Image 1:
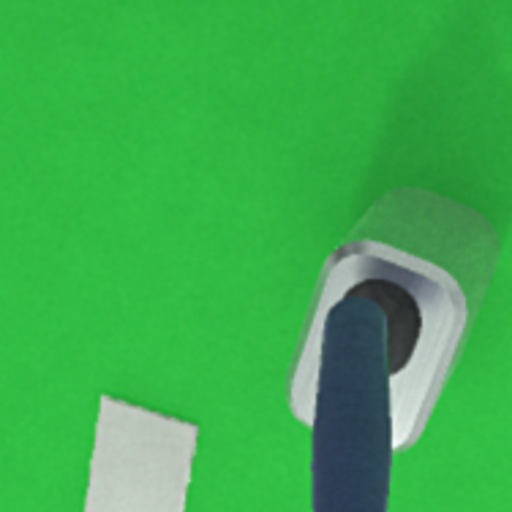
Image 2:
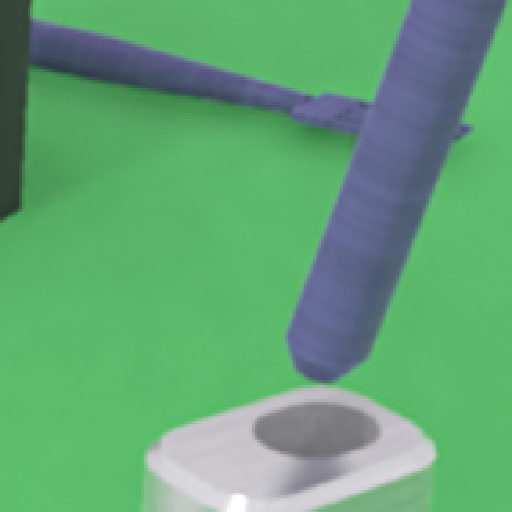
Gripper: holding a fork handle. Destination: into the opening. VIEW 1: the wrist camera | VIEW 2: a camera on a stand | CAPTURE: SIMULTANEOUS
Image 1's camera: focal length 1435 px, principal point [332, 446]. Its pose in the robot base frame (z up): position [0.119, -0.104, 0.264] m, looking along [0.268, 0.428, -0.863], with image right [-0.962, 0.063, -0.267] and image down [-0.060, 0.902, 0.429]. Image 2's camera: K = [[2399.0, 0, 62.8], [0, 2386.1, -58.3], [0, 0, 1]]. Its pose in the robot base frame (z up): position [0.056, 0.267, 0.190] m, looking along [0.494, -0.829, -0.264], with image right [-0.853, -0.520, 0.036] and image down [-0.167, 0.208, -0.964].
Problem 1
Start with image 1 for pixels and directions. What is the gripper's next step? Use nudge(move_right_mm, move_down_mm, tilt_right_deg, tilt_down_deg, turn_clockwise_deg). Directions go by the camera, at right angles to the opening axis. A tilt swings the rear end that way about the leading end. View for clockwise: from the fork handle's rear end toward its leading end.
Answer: nudge(1.7, 2.4, -14, 6, 17)
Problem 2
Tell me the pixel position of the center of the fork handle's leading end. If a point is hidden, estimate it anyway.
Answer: [355, 331]
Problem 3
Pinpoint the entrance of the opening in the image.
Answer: [376, 329]
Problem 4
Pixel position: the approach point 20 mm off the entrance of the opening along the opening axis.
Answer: [346, 372]
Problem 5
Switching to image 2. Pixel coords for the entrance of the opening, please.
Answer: [316, 429]
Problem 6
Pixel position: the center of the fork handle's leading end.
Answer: [318, 369]
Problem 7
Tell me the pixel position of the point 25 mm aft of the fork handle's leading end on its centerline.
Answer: [377, 215]
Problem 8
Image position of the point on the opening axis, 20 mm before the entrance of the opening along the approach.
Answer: [326, 298]
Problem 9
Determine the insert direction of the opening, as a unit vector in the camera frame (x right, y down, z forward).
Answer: [-0.04, 0.96, 0.26]
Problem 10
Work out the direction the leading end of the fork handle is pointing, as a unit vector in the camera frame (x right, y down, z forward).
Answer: [-0.29, 0.91, 0.31]
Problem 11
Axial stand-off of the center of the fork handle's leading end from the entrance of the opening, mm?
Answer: 7.9 mm
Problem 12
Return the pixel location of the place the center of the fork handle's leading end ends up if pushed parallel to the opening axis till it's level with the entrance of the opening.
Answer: [314, 420]
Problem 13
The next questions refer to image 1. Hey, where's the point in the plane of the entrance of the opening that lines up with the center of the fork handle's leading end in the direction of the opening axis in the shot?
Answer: [366, 315]
